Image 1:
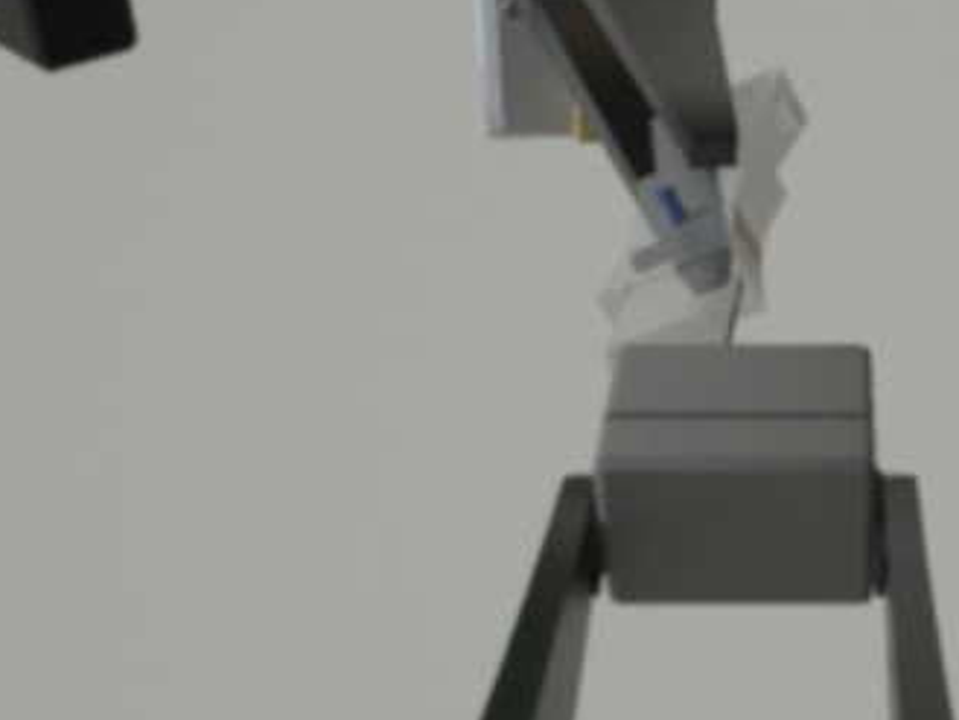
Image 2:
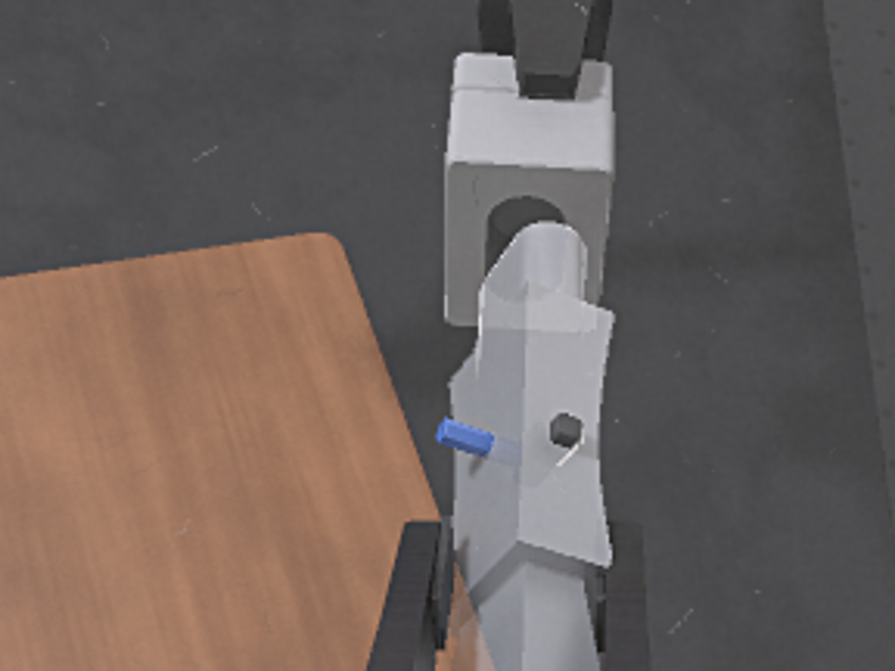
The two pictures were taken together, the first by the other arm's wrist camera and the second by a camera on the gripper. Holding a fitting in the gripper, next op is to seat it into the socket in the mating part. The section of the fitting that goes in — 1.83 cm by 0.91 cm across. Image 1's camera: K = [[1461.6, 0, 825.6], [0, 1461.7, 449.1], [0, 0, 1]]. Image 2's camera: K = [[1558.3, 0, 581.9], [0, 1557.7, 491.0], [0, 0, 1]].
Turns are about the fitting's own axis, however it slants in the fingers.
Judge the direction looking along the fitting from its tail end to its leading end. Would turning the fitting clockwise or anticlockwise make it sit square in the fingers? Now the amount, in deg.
30° anticlockwise
